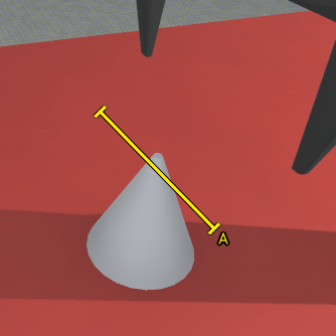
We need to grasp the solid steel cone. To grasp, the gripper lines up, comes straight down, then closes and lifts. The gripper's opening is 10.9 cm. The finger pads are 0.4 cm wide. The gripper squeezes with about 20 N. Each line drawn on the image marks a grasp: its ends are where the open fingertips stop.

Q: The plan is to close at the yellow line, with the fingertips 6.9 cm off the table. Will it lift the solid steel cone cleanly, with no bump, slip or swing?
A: No
